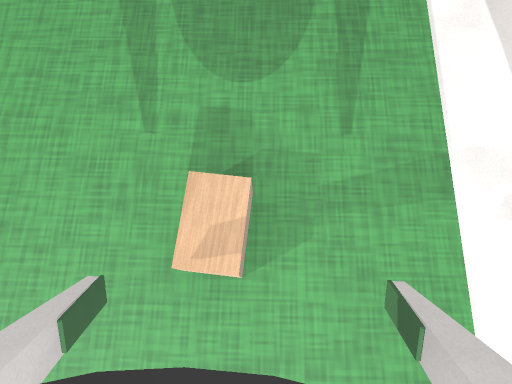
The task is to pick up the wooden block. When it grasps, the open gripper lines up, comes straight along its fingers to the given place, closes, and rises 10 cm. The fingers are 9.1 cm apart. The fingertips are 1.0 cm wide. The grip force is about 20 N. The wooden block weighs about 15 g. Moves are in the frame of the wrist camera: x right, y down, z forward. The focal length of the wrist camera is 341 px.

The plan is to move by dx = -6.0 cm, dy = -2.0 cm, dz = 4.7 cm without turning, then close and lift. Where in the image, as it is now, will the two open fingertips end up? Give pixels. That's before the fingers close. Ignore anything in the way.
(22, 217) and (216, 220)

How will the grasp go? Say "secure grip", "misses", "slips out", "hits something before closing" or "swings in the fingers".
hits something before closing
